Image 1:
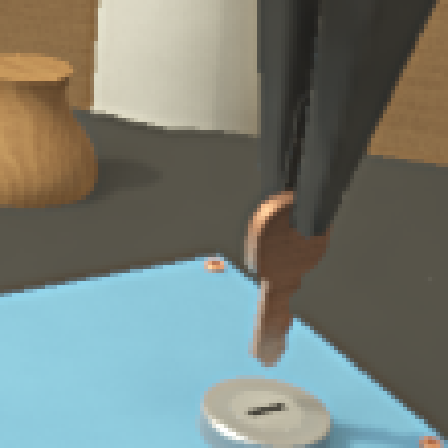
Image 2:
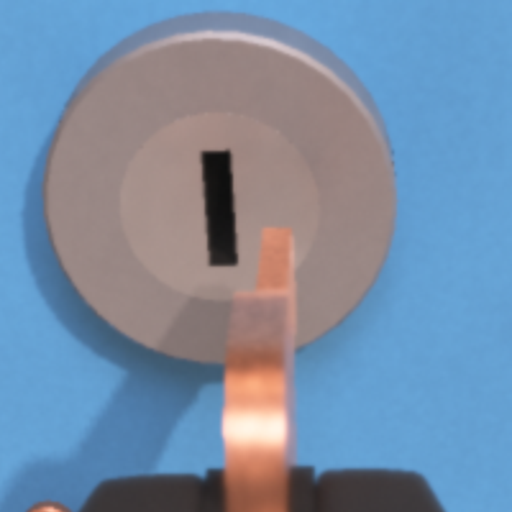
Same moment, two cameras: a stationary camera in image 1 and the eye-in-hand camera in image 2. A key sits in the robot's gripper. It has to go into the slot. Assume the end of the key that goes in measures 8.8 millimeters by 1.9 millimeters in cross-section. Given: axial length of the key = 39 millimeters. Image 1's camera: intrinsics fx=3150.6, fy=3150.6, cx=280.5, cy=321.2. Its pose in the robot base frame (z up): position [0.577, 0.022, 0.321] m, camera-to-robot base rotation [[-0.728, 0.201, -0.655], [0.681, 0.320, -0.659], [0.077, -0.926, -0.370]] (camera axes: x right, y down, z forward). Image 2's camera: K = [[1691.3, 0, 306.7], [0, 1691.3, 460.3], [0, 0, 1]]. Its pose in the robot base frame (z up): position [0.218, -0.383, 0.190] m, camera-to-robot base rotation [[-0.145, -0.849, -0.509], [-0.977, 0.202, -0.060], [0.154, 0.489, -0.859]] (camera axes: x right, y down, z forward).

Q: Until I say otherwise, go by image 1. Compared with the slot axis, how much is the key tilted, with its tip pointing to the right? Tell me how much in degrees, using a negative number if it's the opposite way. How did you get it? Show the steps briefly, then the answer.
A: Tip at [268, 364]
30 mm back along its center line: [289, 234]
If it were straight, that would be at [293, 232]
The difference has a component of 4.0 px to the left
At about 5.13 px/mm, that's 4.0 / 5.13 = 0.8 mm
Its rear end leans asin(0.8 / 30) = 2° that way, so its tip points to the right
Final answer: 2
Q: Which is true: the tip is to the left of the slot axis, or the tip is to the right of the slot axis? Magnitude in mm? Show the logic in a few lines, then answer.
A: Tip at [268, 364], slot at [267, 410]
Gap along the axis ≈ 7.7 mm
Pushed straight in, it lands at [261, 397]
Its miss has a component of 7.9 px to the left
Scale that way ≈ 5.0 px/mm
Offset = 7.9 / 5.0 = 1.6 mm
Final answer: left, 1.6 mm
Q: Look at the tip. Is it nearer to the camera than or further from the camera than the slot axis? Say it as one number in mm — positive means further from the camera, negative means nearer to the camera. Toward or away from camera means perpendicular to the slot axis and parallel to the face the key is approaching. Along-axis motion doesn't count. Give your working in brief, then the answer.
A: Image 1: tip at [268, 364], slot at [267, 410]
Image 2: tip at [281, 272], slot at [219, 209]
Let g be the gap along the axis, d the offset away from image 1's camera, and s the offset to the right in image 1
s ≈ -1.6 mm
In image 1 it looks 9.0 mm out along the axis: 0.86 g + 0.5 d = 9.0
In image 2 it looks 4.8 mm across the axis (right is positive): 0.86 d - 0.52 s = 4.8
Solving: g = 7.8 mm, d = 4.6 mm
Final answer: 4.6
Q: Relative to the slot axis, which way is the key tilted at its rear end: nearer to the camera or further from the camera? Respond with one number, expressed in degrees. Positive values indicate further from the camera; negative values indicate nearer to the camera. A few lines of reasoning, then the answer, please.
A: Tip at [268, 364]
30 mm back along its center line: [289, 234]
If it were straight, that would be at [293, 232]
The difference has a component of 2.8 px nearer to the camera
At about 2.33 px/mm, that's 2.8 / 2.33 = 1.2 mm
Its rear end leans asin(1.2 / 30) = 2° that way, so its tip points further from the camera
Final answer: -2
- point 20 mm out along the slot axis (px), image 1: [284, 323]
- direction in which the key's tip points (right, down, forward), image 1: [-0.14, 0.85, 0.51]
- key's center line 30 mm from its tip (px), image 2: [264, 469]
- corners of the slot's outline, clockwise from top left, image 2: [200, 151], [230, 149], [238, 265], [209, 266]
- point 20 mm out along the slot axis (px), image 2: [205, 325]
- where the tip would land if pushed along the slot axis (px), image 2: [282, 231]
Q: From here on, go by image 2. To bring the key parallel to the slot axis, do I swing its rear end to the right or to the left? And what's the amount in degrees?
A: right, 1°
